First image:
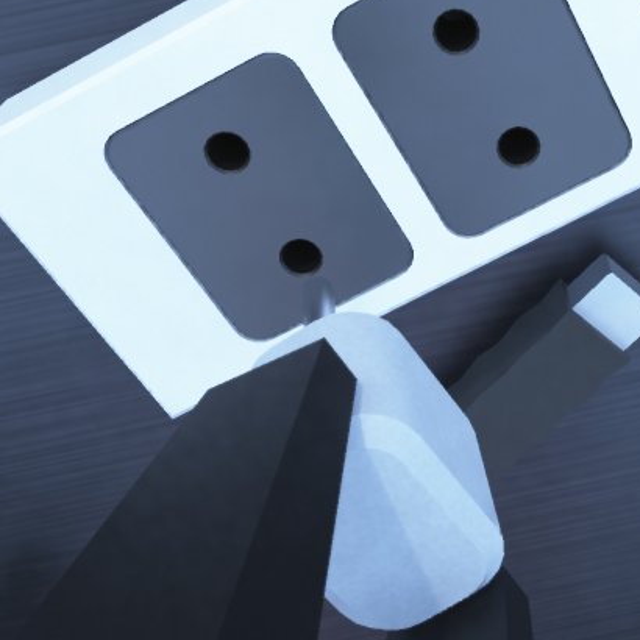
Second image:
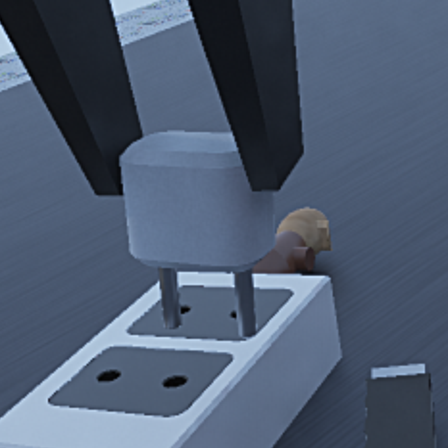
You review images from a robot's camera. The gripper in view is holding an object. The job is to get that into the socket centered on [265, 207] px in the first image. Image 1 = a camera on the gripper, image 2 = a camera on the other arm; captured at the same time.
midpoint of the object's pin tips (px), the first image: [355, 334]
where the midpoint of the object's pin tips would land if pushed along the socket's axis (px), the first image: [359, 296]
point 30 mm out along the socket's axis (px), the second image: [113, 265]
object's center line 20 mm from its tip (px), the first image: [365, 416]
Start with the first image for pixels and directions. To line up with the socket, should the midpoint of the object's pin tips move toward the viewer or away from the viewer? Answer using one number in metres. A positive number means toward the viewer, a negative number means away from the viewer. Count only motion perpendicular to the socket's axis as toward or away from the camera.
+0.0116
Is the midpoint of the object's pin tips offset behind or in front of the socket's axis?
behind
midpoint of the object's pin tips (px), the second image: [209, 330]
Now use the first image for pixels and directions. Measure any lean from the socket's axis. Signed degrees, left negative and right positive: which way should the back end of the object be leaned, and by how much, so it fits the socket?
-6.6°
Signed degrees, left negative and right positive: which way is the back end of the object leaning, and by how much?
+6.6°
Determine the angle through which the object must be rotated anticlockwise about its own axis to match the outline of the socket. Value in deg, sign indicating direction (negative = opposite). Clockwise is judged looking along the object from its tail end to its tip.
-2.6
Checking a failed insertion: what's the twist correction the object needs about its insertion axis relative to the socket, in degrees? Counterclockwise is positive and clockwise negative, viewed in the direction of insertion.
-2.6°
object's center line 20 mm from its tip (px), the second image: [202, 249]
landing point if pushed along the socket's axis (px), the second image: [218, 375]
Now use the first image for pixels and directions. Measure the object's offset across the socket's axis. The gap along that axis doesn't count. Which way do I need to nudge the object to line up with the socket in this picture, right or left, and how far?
Left, 15.9 mm
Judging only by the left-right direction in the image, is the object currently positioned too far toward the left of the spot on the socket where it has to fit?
No
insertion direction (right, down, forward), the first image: [-0.11, -0.49, 0.87]
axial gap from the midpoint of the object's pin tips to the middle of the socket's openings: 0.0120 m
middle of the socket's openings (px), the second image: [141, 378]
